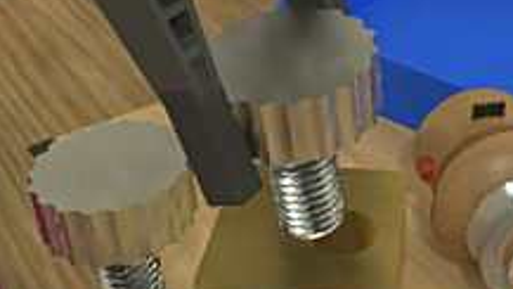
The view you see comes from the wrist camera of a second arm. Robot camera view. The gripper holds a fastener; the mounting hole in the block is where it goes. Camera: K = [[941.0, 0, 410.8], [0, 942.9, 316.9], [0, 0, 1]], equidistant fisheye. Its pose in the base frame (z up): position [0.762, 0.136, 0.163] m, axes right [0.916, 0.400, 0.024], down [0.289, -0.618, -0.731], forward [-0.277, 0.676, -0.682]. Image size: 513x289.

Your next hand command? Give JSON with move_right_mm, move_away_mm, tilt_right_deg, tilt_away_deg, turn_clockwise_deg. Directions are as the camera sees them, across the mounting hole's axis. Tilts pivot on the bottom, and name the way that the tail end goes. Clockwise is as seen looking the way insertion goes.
{"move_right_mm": 6.9, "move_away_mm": -4.5, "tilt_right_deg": 4, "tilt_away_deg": 6, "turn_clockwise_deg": 0}

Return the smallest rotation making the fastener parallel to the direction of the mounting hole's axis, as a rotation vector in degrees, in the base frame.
[-7, 1, 0]

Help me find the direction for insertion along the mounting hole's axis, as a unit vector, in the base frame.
[0.00, 0.00, -1.00]

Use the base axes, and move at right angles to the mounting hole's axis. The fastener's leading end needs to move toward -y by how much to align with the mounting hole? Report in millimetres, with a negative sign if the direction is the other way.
+1

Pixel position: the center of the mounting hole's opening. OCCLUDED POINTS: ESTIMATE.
x=340, y=231

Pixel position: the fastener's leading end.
x=311, y=218

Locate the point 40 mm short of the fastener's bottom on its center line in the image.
x=290, y=82

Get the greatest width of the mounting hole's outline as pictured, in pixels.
73 px

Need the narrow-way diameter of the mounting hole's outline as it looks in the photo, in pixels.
45 px

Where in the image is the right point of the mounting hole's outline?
x=376, y=230

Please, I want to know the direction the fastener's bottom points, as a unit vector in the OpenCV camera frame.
[0.04, 0.65, 0.76]

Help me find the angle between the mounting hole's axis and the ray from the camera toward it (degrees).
52 degrees

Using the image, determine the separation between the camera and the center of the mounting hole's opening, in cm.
22.5 cm

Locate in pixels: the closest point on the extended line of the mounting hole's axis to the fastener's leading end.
x=340, y=228

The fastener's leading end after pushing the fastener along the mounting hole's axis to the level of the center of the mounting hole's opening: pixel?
x=311, y=221
